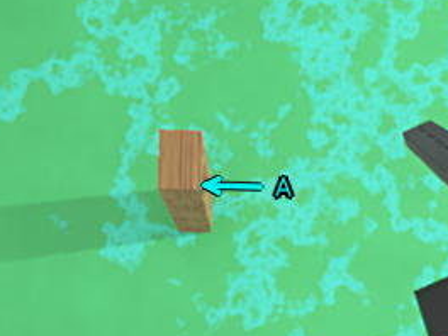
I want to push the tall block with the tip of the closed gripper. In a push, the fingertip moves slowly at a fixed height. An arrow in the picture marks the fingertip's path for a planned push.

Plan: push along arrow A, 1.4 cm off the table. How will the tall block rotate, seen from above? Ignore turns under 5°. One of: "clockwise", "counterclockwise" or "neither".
counterclockwise

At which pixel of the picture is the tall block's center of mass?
[188, 188]
